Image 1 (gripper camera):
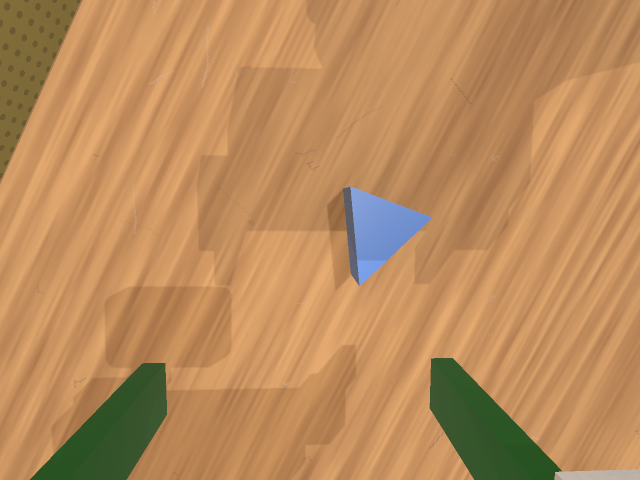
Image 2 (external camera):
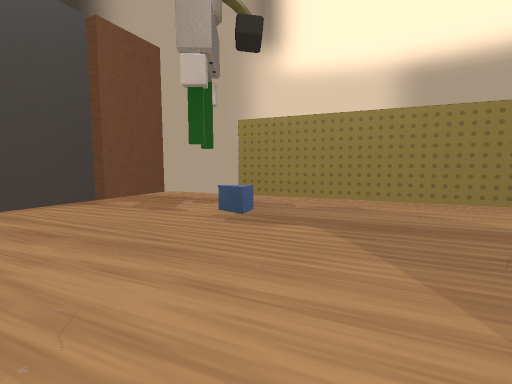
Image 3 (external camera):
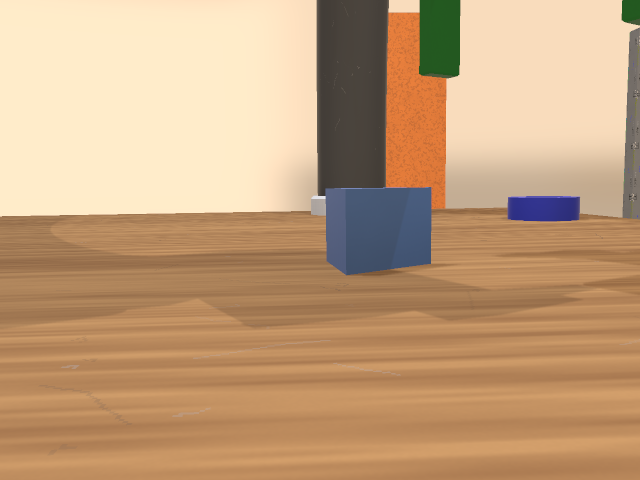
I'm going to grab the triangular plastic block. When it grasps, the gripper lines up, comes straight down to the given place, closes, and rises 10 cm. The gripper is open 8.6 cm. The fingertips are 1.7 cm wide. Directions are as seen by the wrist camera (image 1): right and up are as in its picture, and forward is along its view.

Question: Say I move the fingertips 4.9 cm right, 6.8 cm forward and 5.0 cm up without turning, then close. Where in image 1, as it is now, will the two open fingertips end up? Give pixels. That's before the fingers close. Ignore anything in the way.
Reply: [319, 236] and [491, 235]

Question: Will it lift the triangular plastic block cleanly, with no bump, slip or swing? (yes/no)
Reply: yes

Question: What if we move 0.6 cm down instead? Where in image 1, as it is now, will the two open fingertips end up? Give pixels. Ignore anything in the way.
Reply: [167, 406] and [429, 400]

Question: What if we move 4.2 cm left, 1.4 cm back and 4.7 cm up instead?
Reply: [1, 243] and [301, 243]

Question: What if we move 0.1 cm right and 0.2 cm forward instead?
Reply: [171, 385] and [430, 380]

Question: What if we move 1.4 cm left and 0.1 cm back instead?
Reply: [123, 388] and [388, 383]

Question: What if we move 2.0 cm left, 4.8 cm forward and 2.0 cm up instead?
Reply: [163, 303] and [357, 301]

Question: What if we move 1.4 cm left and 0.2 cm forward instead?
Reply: [127, 385] and [386, 379]

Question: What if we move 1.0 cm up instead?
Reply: [167, 356] and [429, 352]

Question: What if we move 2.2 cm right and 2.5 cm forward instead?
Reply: [248, 364] and [467, 360]
